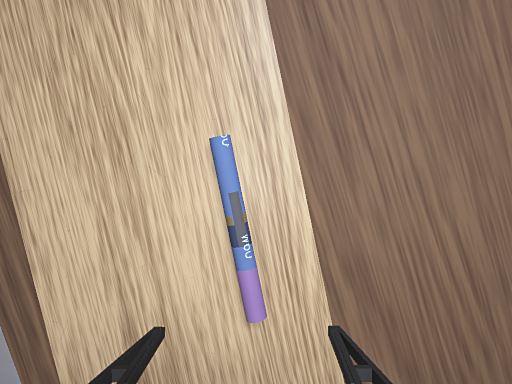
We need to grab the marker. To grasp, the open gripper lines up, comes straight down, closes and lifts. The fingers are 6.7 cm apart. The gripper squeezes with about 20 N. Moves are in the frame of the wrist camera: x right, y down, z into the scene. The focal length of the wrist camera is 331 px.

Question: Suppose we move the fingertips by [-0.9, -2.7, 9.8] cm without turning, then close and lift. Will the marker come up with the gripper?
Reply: No

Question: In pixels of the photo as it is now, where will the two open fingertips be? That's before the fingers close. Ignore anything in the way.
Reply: [190, 234] and [285, 233]

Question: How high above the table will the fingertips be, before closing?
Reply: 2.4 cm
